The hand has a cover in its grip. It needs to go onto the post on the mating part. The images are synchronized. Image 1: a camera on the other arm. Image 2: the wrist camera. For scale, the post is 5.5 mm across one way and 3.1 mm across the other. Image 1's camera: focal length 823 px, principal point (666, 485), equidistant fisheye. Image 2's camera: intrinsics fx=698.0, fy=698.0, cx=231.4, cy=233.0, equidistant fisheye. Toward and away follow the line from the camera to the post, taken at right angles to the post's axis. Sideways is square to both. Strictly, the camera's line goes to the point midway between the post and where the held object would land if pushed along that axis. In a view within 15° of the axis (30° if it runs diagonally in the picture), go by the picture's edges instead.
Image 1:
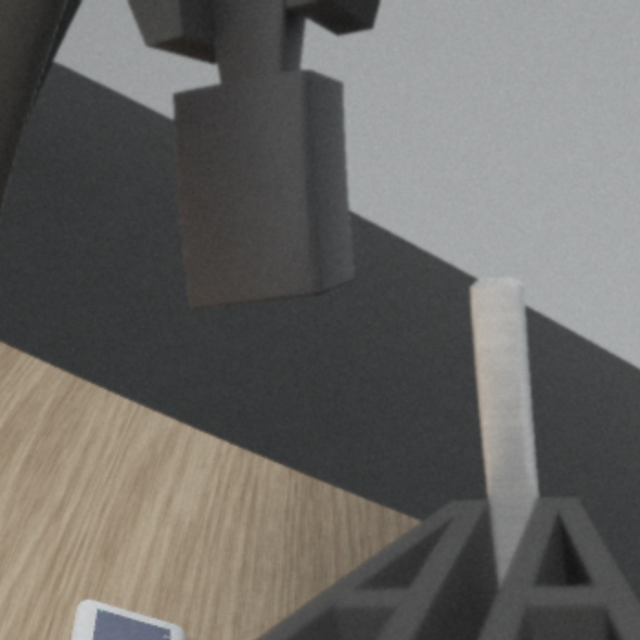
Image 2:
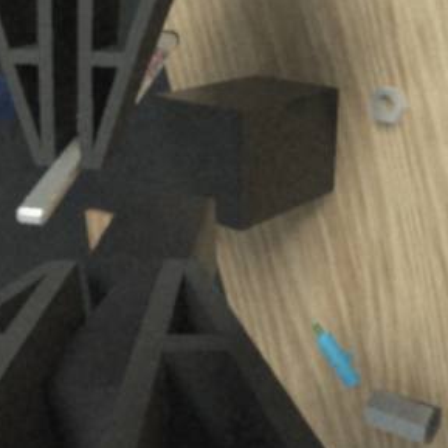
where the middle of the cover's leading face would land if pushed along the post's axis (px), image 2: (171, 231)
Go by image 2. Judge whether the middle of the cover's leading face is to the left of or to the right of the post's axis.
right
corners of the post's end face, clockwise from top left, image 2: (19, 213), (39, 215), (39, 223), (19, 221)
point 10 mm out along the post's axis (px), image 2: (11, 244)
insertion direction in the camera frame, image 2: [0.08, -0.46, 0.88]
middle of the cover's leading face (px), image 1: (274, 293)
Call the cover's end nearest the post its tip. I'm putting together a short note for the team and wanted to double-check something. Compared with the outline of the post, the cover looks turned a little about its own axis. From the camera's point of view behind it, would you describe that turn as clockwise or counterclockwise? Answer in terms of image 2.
Counterclockwise
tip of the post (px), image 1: (496, 279)
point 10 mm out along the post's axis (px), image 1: (491, 186)
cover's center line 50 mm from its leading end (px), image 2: (99, 412)
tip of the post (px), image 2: (29, 218)
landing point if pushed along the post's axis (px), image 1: (274, 299)
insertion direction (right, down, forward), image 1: [0.03, 0.95, 0.31]
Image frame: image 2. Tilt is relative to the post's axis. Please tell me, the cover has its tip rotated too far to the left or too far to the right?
Too far to the right.
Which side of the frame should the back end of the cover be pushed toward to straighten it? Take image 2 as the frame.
Right
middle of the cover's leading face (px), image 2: (170, 232)
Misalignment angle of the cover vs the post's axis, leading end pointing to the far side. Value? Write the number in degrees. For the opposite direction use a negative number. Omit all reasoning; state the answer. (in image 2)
+2
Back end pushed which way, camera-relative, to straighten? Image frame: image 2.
Away from the camera.
